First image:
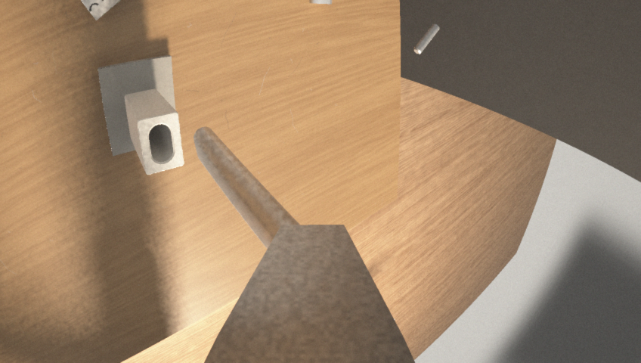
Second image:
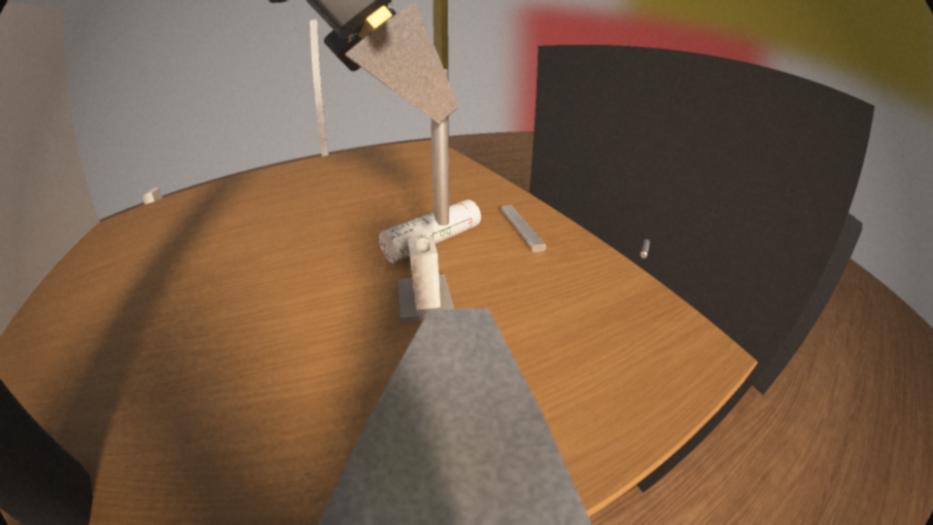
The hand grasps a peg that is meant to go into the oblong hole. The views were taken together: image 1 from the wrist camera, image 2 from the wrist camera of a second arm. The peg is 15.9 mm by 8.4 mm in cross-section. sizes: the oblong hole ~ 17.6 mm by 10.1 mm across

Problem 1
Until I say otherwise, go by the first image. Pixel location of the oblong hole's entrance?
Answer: (161, 144)

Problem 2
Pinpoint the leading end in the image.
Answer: (205, 144)

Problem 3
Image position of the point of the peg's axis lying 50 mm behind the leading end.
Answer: (264, 216)

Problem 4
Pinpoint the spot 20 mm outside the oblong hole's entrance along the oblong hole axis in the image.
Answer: (173, 162)

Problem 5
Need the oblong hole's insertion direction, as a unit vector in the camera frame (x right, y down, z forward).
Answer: [-0.60, -0.44, 0.67]

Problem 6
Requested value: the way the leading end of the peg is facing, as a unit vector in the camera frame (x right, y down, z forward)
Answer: [-0.59, -0.50, 0.64]

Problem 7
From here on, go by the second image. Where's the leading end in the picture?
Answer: (441, 220)

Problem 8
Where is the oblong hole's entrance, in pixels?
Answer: (422, 245)

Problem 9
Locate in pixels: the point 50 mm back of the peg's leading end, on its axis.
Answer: (440, 149)

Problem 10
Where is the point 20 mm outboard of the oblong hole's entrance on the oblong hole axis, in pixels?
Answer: (420, 219)

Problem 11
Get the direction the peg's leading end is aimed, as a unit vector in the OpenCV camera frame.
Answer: [-0.01, 0.80, 0.60]

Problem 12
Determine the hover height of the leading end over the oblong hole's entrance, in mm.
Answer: 16.9 mm

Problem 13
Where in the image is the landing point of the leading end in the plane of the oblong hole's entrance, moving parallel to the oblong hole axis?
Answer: (442, 241)

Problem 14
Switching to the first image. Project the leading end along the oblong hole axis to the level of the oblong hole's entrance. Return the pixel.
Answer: (192, 131)

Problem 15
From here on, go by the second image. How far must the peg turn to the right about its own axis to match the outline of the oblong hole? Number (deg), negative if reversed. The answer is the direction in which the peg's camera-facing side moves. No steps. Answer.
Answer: -8

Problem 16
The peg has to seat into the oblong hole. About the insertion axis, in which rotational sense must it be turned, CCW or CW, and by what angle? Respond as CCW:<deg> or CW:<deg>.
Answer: CW:8

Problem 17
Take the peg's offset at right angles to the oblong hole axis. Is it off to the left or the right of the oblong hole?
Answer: right

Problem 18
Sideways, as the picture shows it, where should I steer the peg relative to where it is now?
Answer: Further left

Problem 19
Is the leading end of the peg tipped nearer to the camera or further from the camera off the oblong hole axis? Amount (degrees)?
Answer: Further, 4°

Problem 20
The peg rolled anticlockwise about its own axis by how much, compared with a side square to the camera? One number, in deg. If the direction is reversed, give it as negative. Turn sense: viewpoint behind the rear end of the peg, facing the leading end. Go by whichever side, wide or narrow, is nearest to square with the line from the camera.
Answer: 15

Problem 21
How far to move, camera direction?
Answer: 4.0 mm toward the camera.

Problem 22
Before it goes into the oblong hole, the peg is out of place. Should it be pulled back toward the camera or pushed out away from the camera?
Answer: Pulled back

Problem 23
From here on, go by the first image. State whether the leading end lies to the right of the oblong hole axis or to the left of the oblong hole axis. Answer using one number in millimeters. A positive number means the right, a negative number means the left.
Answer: 14.9
